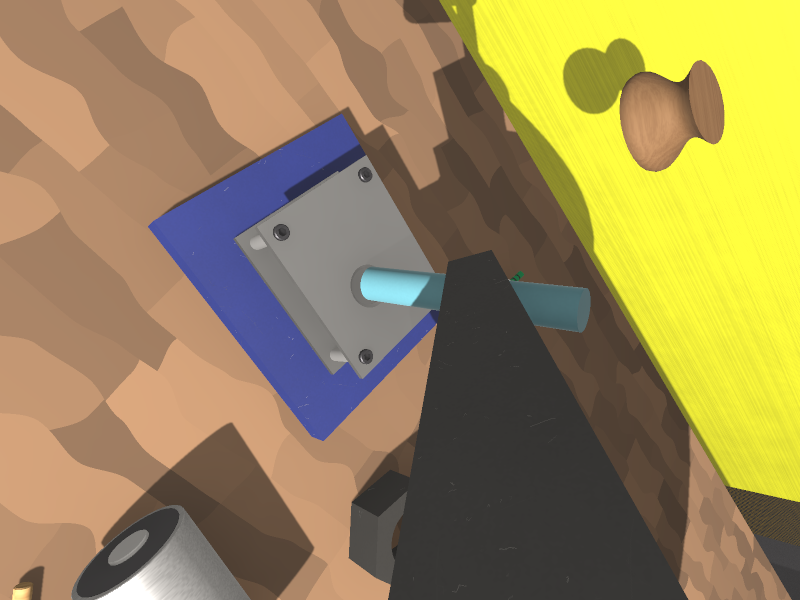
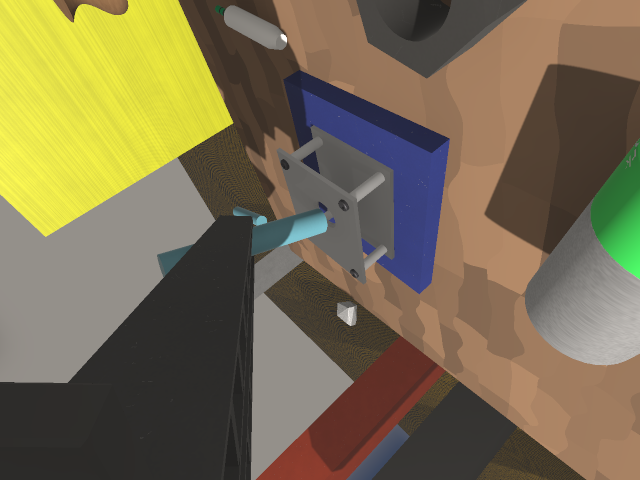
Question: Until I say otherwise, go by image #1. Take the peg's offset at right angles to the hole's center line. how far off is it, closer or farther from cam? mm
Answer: closer, 0.9 mm
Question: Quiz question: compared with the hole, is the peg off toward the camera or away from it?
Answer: Toward it
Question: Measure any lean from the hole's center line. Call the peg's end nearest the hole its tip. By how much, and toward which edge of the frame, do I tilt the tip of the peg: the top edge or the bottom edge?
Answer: 12.4° toward the bottom edge
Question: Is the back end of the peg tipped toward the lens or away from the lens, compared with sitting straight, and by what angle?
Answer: Away from the lens, 16.4°
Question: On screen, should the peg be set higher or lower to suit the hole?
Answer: lower
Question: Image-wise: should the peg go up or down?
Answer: Down
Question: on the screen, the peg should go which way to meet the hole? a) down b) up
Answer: a
